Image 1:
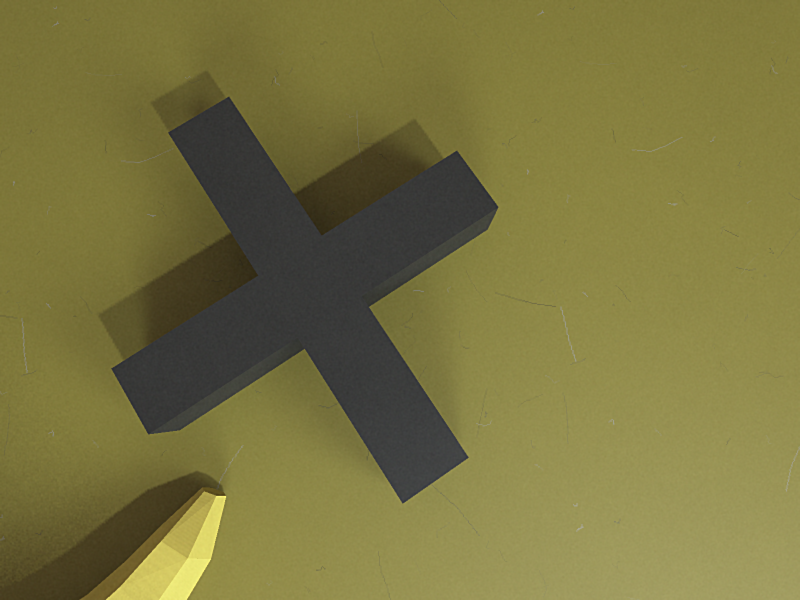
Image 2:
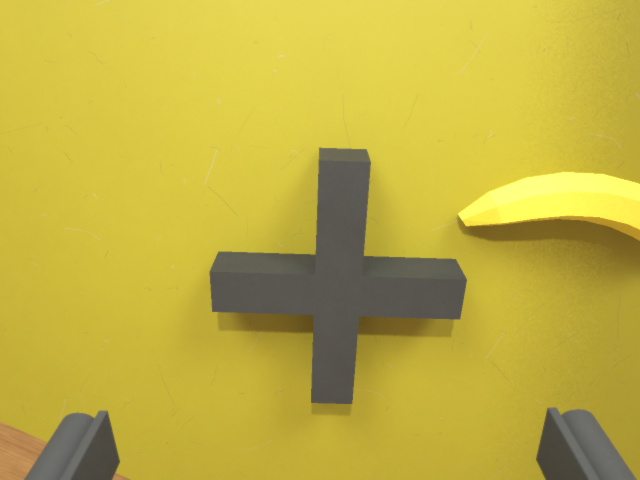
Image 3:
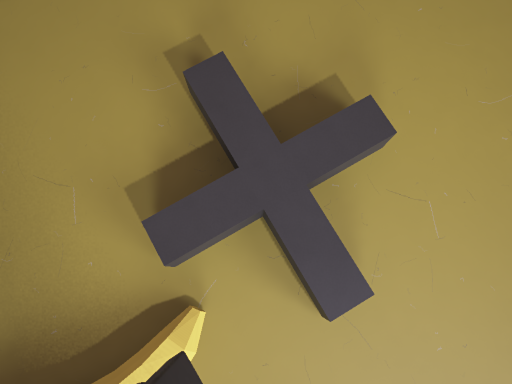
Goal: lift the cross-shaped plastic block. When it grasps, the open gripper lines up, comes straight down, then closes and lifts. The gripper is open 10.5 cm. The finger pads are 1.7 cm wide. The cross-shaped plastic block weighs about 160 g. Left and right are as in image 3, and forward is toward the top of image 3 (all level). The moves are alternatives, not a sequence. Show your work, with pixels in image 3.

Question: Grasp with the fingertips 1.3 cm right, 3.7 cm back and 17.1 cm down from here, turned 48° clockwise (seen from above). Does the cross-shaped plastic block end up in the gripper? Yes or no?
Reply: Open fingertips: [263, 292] and [454, 347]
Their height above the table: 0.5 cm
Way in: clear.
The fingers overlap it by 2.1 cm from their tips.
They meet a corner or a slope.
That's too steep for friction to hold.
Answer: No

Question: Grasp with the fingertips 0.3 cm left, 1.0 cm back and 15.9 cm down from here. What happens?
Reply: Open fingertips: [243, 325] and [407, 215]
Their height above the table: 1.7 cm
Way in: clear.
The fingers overlap it by 0.9 cm from their tips.
Width at the pads: 2.5 cm
Once gripped, the pads press on it head-on.
Weight: about 160 g
Center of mass: [271, 181], 5.6 cm horizontally from the middle of where it's gripped
The pads can hold that.
Answer: It's held firmly, and lifts cleanly.

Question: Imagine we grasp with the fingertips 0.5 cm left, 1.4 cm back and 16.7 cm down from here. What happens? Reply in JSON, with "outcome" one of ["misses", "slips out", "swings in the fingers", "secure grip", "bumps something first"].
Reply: Open fingertips: [240, 333] and [399, 225]
Their height above the table: 0.9 cm
Way in: clear.
The fingers overlap it by 1.7 cm from their tips.
Width at the pads: 2.6 cm
Once gripped, the pads press on it head-on.
Weight: about 160 g
Center of mass: [271, 181], 5.9 cm horizontally from the middle of where it's gripped
The pads can hold that.
Answer: {"outcome": "secure grip"}
